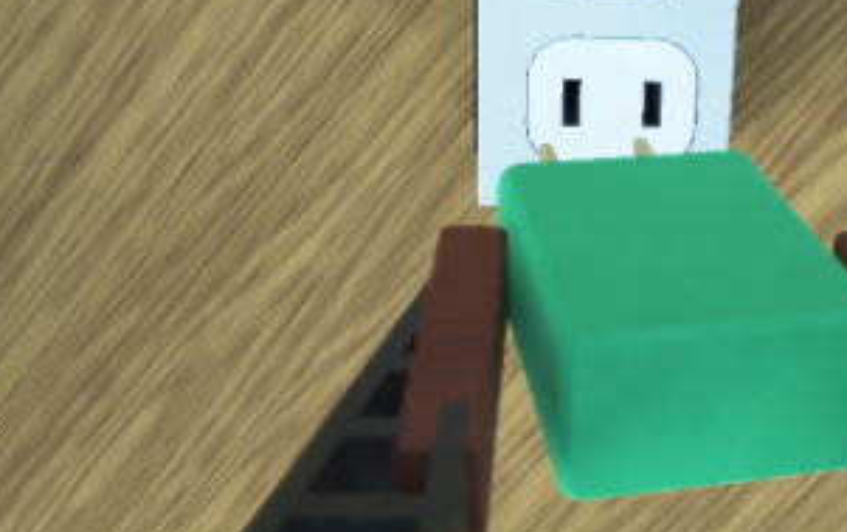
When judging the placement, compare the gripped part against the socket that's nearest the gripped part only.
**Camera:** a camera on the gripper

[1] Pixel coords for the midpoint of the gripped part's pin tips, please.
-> (591, 161)
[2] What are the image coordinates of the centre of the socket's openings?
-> (611, 103)
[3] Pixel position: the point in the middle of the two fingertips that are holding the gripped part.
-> (668, 272)
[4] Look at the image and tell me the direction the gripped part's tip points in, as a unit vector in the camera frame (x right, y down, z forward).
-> [-0.20, -0.34, 0.92]
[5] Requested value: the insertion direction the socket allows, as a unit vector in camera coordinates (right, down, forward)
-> [0.00, -0.29, 0.96]
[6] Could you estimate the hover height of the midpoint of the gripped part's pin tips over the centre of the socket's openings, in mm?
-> 31 mm
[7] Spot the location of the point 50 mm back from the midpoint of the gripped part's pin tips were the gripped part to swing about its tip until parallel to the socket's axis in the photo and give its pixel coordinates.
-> (598, 347)
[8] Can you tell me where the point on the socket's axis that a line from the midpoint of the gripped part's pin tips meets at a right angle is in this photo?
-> (618, 172)
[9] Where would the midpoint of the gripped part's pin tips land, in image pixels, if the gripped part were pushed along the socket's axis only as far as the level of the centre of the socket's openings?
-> (588, 93)
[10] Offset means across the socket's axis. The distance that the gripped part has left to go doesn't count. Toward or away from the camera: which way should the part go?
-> Away from the camera
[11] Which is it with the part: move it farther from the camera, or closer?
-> Move it farther from the camera, 2 mm.
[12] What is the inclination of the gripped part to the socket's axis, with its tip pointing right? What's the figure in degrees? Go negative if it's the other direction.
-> -11
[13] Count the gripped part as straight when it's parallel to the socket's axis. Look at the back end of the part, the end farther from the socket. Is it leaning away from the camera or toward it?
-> Away
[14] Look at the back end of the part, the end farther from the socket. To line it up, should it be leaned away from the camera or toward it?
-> Toward it
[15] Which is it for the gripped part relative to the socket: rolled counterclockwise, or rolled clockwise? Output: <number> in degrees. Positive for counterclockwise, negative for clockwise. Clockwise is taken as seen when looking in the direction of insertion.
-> 1
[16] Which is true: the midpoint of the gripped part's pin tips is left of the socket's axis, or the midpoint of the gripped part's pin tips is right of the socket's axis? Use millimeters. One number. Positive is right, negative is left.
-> -4
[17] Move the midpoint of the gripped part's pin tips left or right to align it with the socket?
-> right
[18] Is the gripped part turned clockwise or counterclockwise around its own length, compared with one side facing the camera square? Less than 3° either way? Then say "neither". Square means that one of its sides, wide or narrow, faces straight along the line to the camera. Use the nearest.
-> clockwise
